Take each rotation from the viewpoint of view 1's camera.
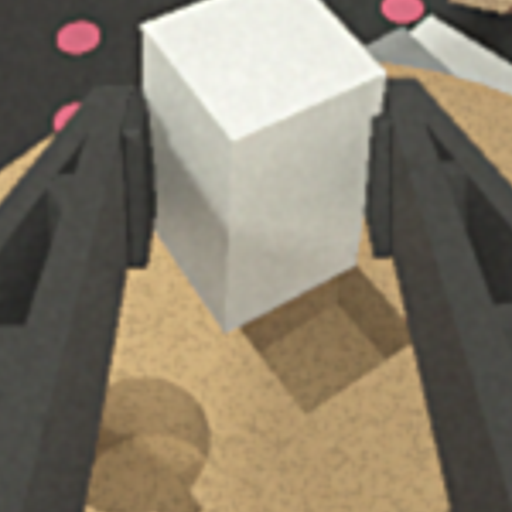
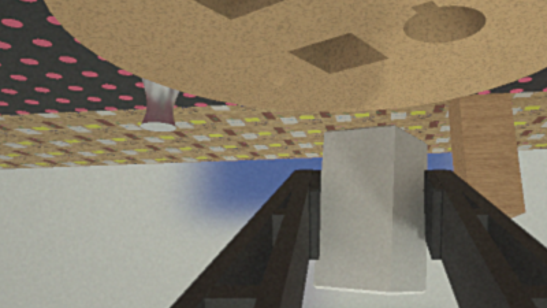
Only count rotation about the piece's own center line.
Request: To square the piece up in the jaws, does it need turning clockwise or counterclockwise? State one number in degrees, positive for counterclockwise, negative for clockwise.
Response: -31
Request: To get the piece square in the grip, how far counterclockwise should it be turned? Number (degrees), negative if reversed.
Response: -31
